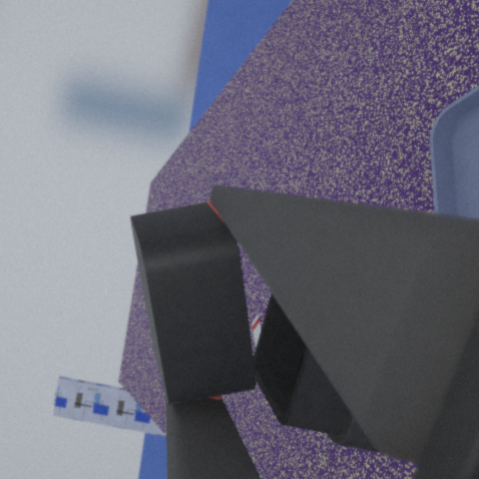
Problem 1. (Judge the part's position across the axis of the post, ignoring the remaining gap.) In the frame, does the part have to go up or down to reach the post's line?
It has to go down in the frame.
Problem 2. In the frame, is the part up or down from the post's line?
It's up from the line in the frame.
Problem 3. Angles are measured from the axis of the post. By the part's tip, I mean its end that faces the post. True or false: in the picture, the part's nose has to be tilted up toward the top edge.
False
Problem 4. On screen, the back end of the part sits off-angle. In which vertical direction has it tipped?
Down
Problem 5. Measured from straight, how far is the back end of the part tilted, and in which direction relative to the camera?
7°, away from the camera
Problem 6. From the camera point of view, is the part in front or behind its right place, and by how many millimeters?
In front, 3.7 mm
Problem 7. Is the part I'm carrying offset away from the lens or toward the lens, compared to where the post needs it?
It's offset toward the lens.
